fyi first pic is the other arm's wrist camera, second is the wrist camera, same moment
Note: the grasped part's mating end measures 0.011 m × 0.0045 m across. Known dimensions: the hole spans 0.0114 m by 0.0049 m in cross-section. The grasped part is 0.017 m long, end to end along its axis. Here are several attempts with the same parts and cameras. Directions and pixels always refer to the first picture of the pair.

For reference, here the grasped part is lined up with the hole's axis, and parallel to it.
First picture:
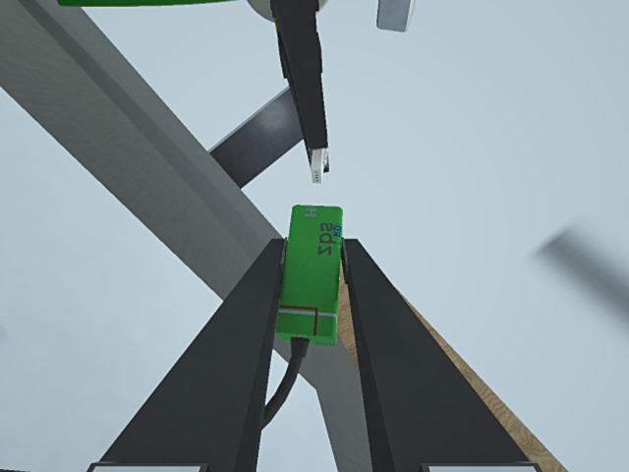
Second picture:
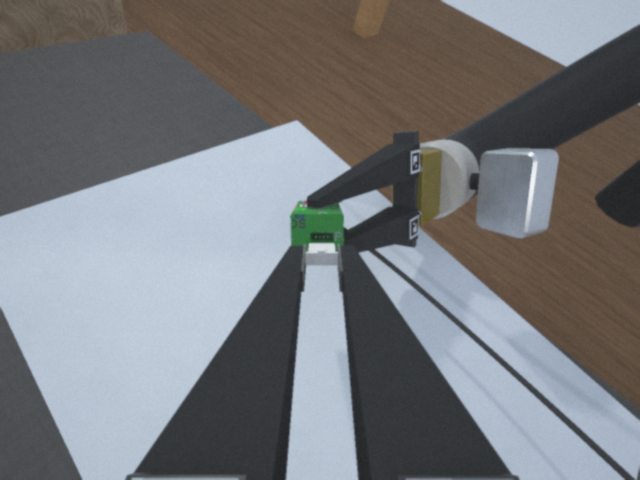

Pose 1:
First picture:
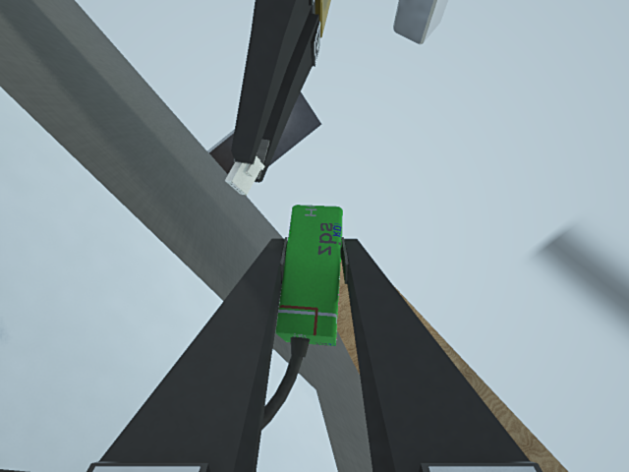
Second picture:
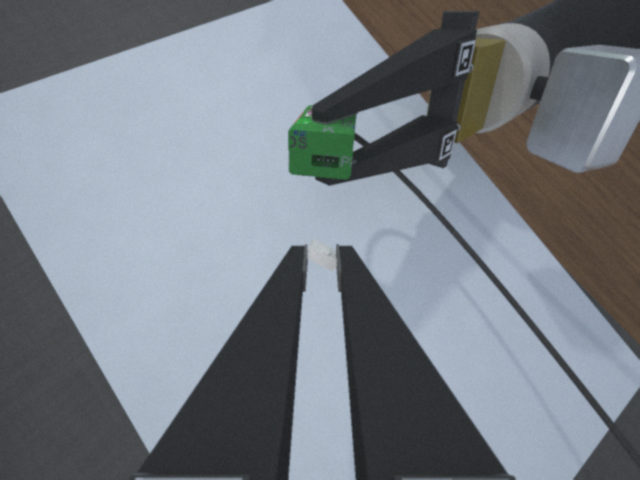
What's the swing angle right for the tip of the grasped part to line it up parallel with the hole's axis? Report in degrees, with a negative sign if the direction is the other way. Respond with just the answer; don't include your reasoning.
17

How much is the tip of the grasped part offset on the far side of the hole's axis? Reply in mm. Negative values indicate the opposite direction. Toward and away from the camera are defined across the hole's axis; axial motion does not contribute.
7.6

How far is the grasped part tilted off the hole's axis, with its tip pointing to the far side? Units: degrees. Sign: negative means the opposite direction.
10

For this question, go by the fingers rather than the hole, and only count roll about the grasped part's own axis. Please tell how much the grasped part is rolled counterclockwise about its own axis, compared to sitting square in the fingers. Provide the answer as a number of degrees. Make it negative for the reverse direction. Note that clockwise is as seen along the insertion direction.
-27

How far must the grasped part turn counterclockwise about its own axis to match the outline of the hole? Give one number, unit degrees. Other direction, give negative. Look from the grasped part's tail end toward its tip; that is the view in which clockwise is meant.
23
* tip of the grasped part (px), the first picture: (235, 188)
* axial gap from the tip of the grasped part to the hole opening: 11.9 mm

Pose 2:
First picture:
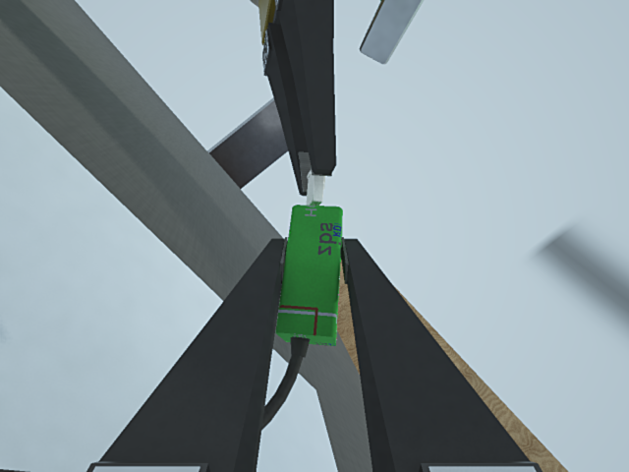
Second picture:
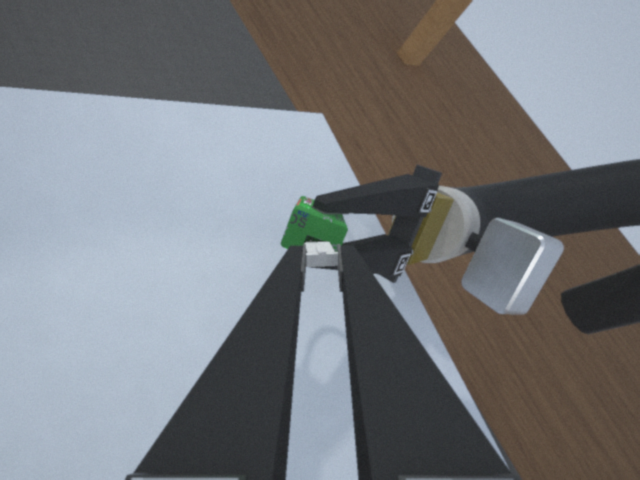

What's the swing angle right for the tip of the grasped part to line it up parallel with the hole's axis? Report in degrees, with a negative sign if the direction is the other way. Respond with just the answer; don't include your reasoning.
-1

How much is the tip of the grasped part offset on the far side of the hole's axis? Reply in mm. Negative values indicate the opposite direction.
-0.1

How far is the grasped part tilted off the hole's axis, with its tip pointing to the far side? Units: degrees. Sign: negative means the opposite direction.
9

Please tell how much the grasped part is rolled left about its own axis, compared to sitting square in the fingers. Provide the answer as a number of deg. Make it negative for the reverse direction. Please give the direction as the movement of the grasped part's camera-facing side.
0

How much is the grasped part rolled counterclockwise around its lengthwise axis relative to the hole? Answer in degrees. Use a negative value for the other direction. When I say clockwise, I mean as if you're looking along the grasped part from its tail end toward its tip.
21
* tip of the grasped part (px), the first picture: (313, 205)
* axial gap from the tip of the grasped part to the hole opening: 5.5 mm

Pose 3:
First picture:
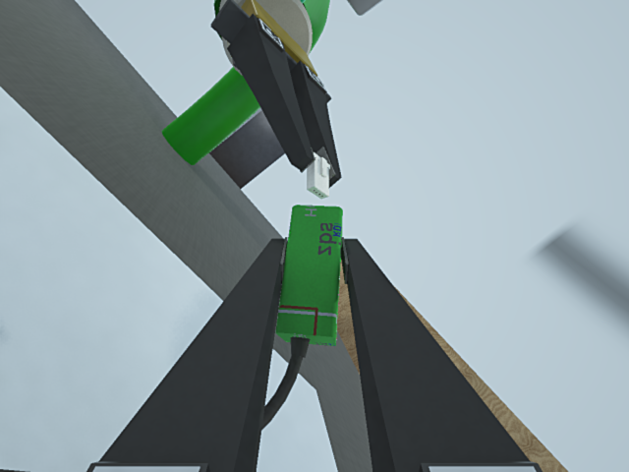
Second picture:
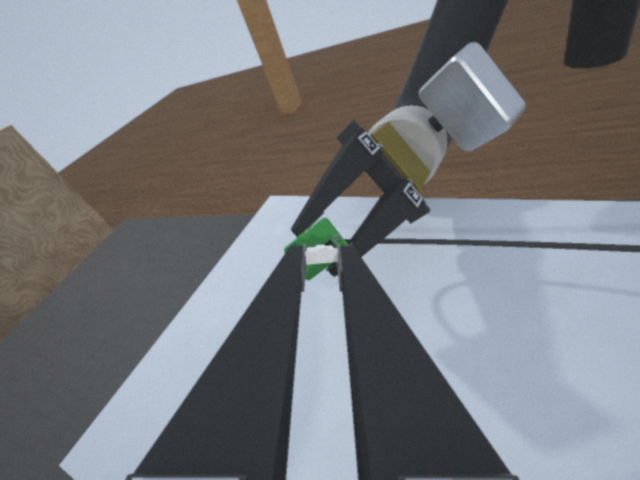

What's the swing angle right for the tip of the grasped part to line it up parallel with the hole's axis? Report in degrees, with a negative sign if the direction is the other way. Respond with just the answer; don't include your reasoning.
-5

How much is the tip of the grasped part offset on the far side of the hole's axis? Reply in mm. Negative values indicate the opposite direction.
0.7

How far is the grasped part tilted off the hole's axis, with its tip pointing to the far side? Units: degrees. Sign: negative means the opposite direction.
3

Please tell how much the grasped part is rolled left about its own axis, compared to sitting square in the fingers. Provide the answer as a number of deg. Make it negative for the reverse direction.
-5

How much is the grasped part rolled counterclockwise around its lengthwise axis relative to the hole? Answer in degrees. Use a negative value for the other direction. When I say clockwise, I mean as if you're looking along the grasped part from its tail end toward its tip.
-33
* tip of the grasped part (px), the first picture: (318, 193)
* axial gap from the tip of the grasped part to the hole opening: 12.3 mm
